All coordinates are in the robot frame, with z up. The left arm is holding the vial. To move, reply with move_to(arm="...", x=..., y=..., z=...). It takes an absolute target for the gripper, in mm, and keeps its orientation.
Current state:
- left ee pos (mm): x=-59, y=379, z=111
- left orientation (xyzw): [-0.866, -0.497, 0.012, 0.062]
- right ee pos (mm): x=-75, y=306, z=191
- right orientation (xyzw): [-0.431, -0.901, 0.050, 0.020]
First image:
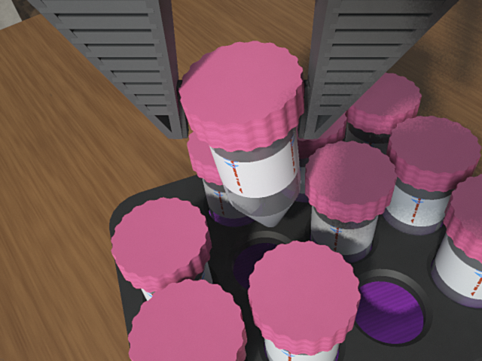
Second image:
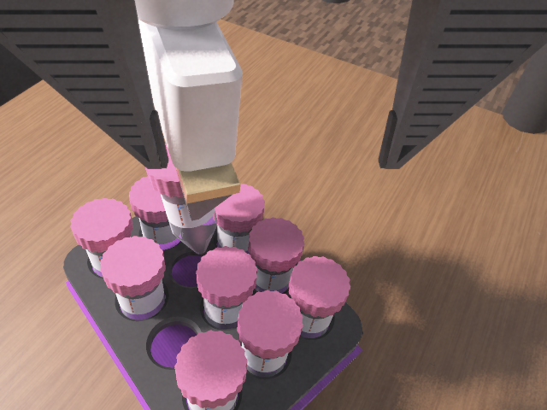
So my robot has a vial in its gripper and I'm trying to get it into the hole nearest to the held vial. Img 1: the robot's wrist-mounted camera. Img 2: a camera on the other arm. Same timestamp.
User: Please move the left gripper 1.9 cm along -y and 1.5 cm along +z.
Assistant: move_to(arm="left", x=-59, y=360, z=126)
